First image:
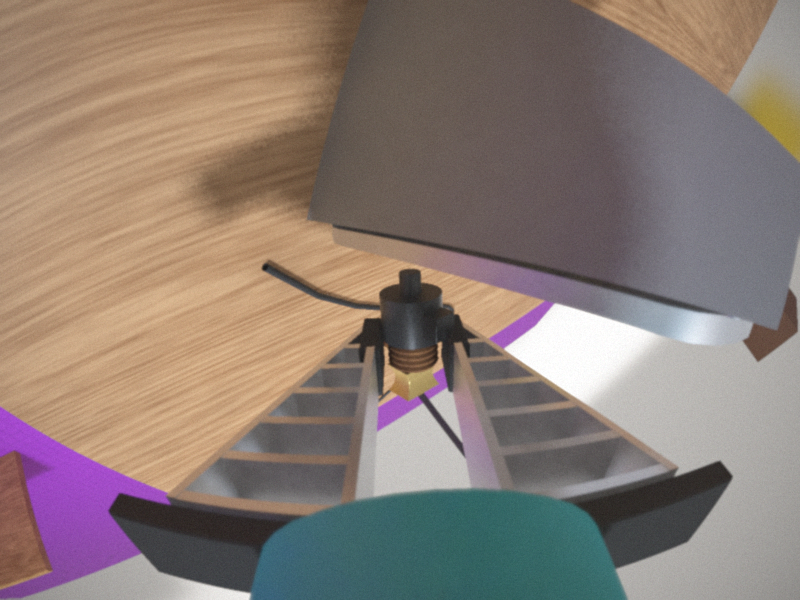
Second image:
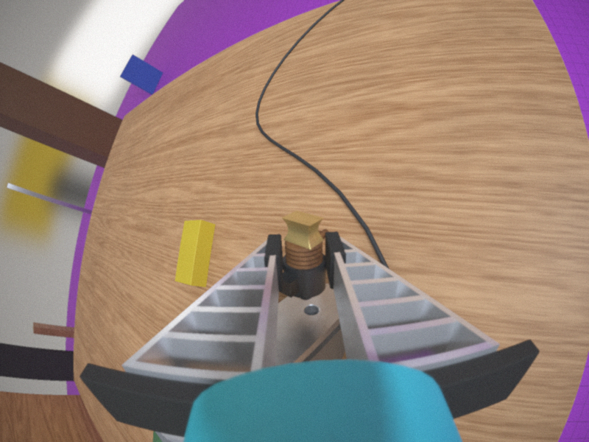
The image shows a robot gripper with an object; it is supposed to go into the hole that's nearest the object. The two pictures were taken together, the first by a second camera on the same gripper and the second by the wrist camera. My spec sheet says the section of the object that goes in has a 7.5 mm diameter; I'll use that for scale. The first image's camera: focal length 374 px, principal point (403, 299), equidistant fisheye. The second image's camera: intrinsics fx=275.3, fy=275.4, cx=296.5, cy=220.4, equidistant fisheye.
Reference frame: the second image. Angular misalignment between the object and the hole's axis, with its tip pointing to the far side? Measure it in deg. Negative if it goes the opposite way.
1.0
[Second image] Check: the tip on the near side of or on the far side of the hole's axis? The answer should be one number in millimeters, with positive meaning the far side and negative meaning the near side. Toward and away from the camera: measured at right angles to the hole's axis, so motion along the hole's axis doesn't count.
-0.6
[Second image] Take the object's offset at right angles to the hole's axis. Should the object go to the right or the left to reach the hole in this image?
The right
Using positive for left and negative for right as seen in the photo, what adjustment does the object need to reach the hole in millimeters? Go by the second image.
-3.0 mm
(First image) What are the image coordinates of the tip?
(409, 271)
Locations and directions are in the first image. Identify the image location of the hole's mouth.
(399, 240)
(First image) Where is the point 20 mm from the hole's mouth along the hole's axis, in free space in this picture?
(401, 298)
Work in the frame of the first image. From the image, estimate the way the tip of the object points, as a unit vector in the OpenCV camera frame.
[-0.05, -0.94, -0.35]
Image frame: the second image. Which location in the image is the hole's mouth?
(311, 309)
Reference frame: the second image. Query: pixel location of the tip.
(305, 295)
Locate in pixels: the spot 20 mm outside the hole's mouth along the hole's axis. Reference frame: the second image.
(311, 280)
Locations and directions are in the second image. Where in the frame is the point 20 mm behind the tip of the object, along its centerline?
(304, 264)
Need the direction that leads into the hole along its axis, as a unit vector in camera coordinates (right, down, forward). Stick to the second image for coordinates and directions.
[0.04, 0.92, 0.38]
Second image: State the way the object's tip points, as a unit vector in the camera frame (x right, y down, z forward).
[0.05, 0.92, 0.40]
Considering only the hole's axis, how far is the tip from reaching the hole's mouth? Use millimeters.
10.6 mm
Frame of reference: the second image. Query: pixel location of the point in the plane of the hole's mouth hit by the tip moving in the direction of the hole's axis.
(306, 310)
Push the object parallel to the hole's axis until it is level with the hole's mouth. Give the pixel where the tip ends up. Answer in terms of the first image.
(408, 240)
